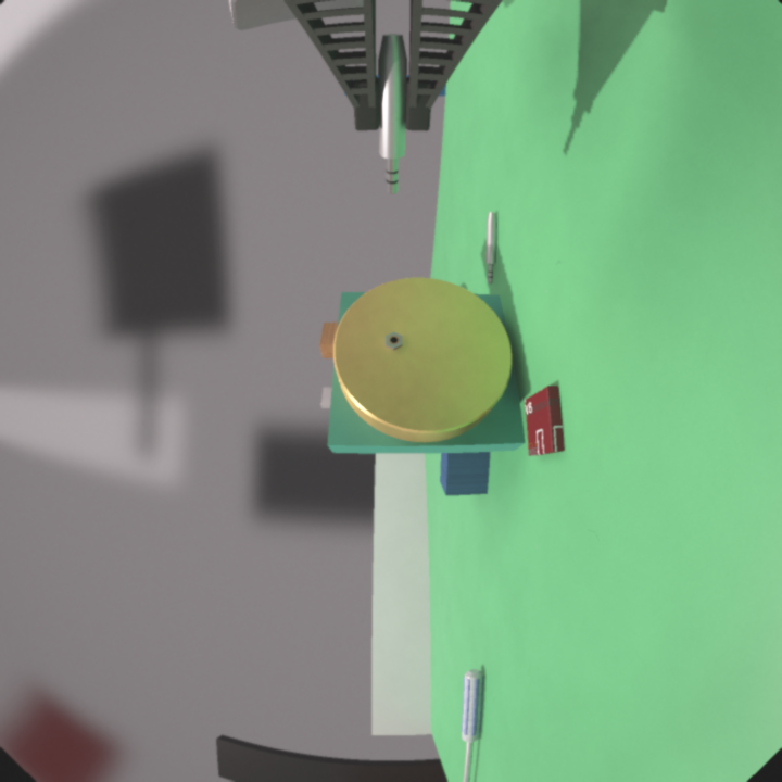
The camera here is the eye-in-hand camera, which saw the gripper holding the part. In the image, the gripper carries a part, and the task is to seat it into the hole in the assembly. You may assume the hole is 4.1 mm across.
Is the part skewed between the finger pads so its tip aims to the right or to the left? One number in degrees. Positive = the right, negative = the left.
0
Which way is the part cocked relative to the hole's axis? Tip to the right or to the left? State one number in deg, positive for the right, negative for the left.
0
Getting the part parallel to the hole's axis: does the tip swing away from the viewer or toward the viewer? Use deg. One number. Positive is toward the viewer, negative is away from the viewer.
0
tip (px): [392, 192]
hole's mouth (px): [393, 339]
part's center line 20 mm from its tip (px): [392, 135]
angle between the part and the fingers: 0°
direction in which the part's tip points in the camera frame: [0.00, 0.44, 0.90]
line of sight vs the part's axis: 57°
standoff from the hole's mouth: 8.75 cm
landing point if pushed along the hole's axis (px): [391, 339]
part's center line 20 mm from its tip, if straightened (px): [392, 135]
